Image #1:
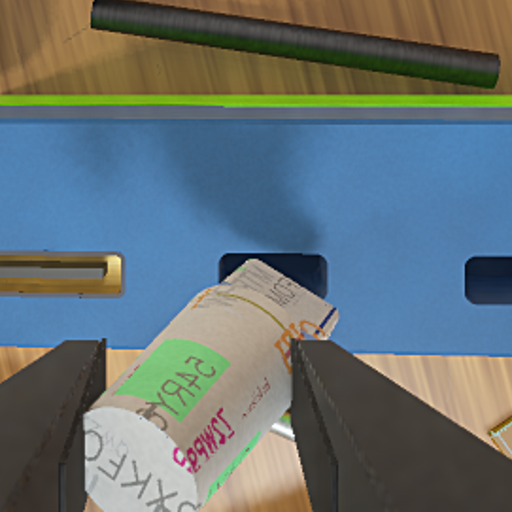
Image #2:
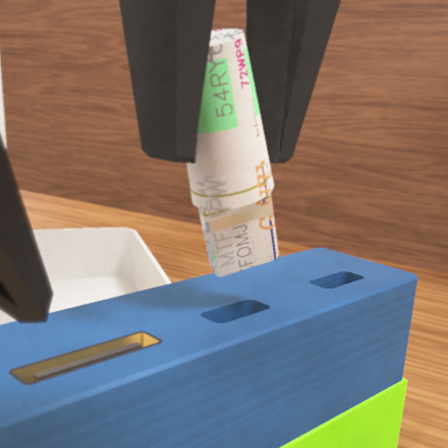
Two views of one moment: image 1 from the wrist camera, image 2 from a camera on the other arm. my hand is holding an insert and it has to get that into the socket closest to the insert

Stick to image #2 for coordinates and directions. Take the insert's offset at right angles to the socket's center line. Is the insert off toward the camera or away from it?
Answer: away
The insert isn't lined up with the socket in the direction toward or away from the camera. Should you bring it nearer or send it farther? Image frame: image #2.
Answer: Nearer
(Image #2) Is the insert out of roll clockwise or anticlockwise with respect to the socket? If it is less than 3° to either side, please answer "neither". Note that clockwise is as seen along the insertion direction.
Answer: clockwise
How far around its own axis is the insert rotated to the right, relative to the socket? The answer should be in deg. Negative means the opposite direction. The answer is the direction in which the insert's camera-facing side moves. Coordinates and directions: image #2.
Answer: -26
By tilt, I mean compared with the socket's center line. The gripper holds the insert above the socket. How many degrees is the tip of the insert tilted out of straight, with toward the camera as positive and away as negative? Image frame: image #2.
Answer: -17°
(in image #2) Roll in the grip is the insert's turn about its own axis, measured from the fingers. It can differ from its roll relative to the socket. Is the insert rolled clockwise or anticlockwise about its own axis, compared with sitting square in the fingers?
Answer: clockwise
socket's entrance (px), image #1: (272, 277)
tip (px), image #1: (288, 298)
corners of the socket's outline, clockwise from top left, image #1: (218, 252), (328, 253), (328, 302), (218, 300)
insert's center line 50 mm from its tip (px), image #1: (169, 428)
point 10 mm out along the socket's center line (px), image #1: (274, 291)
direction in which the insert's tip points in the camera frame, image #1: [0.39, -0.07, 0.92]
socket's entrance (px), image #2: (236, 310)
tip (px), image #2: (244, 262)
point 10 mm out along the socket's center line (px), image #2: (237, 277)
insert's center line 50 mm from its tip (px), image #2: (214, 85)
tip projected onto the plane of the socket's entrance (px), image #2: (242, 308)
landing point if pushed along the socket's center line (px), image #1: (285, 277)
